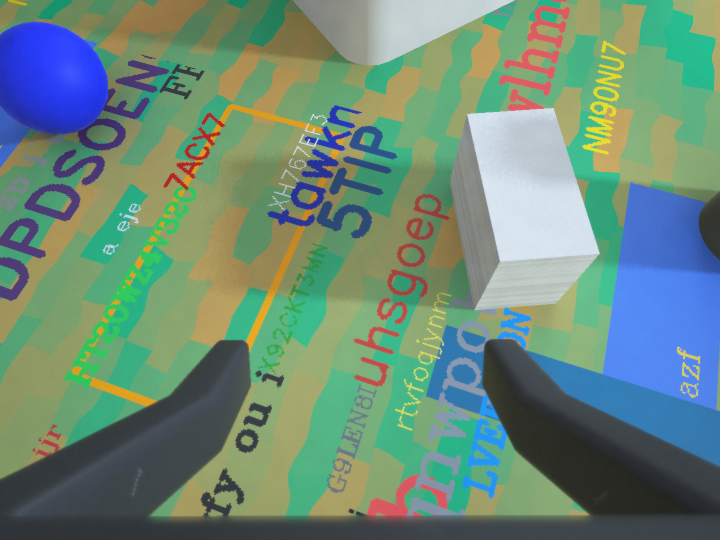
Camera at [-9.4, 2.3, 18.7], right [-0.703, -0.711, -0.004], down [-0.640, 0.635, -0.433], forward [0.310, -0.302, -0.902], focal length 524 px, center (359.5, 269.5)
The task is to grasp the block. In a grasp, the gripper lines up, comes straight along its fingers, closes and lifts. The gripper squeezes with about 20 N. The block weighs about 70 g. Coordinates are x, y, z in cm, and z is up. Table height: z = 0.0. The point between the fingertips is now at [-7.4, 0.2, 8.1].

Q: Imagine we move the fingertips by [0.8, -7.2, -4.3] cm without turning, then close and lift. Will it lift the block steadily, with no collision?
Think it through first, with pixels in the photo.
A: Open fingertips: [430, 231] and [577, 230]
Their height above the table: 3.8 cm
Way in: a finger hits the block at [598, 251].
Answer: No

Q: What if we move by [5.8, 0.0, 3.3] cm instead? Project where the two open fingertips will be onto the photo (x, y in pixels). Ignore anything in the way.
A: [13, 94] and [275, 93]

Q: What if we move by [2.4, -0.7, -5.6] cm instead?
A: [253, 346] and [403, 345]

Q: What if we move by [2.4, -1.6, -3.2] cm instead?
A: [260, 298] and [428, 297]

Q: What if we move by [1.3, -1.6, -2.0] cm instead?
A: [281, 308] and [467, 308]

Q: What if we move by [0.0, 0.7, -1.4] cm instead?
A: [237, 404] and [449, 404]

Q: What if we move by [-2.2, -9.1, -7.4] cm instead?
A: [514, 293] and [643, 293]
